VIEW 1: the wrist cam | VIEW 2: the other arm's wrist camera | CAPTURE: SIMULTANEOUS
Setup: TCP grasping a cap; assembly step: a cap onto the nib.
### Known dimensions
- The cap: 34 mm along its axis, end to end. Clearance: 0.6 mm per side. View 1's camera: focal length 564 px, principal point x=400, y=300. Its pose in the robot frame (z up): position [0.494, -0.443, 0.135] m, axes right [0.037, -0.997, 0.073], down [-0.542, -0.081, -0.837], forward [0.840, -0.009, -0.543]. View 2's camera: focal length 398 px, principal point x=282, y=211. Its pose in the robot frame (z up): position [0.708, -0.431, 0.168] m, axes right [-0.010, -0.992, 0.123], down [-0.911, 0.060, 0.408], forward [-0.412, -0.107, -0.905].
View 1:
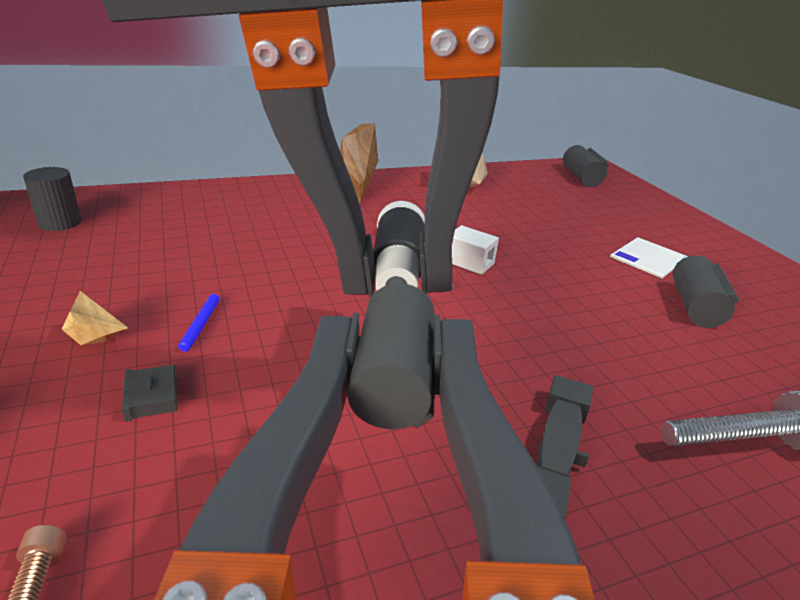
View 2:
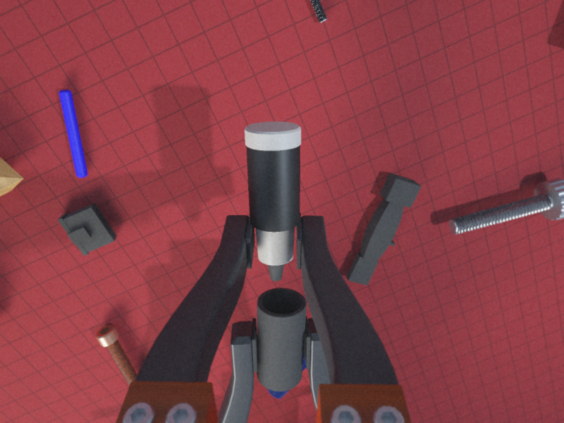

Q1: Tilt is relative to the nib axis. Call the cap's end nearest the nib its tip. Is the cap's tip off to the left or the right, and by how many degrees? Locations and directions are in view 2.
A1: The right, 2°

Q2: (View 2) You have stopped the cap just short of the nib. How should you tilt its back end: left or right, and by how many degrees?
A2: Right, 2°

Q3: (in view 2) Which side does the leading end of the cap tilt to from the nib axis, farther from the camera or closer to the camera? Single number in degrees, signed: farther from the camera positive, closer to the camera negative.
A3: 0

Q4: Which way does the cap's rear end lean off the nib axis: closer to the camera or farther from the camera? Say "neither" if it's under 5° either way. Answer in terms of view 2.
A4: neither

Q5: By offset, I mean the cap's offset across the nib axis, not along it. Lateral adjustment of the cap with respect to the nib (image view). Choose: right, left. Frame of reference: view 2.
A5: Left

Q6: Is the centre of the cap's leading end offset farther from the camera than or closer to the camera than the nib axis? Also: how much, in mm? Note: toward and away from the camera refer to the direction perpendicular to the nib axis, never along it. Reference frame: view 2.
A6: 2.2 mm closer

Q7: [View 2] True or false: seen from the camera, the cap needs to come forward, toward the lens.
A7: False

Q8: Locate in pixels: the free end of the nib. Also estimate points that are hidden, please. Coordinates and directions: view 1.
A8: x=395, y=302

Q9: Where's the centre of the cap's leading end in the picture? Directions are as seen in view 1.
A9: x=400, y=311

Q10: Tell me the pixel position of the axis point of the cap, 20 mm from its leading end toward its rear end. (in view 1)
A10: x=394, y=357

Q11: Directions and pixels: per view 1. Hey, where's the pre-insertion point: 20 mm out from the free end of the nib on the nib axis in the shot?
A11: x=391, y=343

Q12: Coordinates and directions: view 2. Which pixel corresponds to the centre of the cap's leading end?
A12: x=281, y=301

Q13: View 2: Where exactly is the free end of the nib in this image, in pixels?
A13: x=276, y=278

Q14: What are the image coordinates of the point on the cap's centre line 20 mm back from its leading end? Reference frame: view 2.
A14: x=280, y=344

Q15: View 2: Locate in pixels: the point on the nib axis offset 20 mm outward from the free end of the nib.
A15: x=277, y=322

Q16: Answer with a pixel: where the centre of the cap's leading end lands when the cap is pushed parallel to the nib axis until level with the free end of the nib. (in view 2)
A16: x=281, y=281

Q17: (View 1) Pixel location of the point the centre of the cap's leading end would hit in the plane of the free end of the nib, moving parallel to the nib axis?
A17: x=401, y=295

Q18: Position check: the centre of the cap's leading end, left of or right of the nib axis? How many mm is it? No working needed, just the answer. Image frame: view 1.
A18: 1.7 mm right

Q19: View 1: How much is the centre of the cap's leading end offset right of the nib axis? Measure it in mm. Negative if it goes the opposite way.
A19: 1.7
